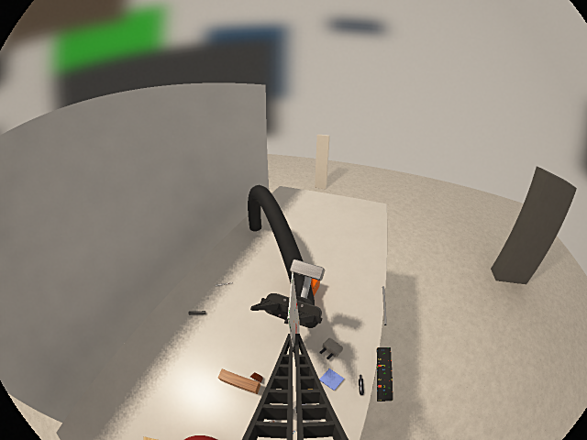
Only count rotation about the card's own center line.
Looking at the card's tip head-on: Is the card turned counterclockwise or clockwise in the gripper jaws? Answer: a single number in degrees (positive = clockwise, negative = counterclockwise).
7
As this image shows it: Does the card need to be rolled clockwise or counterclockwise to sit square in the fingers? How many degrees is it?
Clockwise, 7°
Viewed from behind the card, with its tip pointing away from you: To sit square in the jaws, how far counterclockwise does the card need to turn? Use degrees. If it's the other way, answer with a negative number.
-7
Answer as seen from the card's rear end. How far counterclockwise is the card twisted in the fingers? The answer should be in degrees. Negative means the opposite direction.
7
